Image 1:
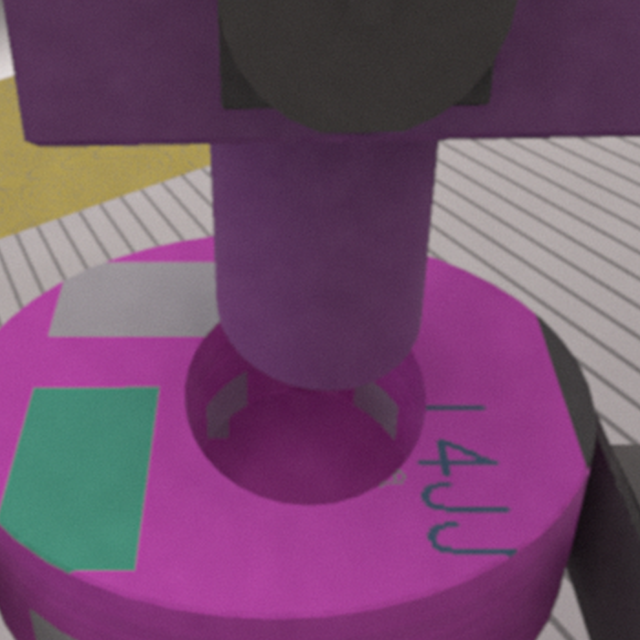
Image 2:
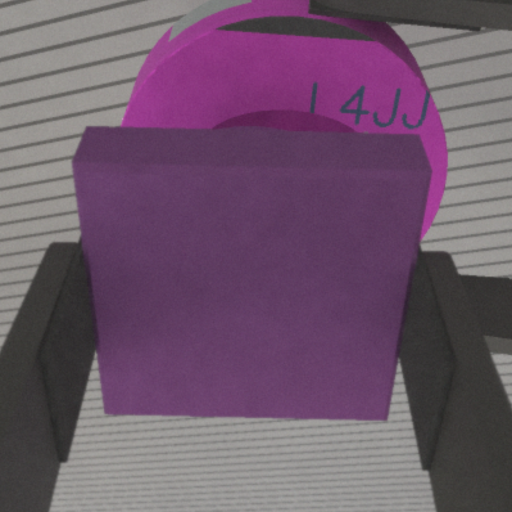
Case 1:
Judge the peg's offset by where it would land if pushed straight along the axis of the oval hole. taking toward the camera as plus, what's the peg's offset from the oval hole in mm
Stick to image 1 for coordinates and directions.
-7.3 mm
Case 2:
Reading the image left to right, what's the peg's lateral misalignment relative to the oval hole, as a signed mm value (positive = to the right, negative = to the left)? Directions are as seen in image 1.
+1.3 mm
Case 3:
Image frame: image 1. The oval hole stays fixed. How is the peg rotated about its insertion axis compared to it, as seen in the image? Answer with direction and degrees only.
counterclockwise 3 degrees
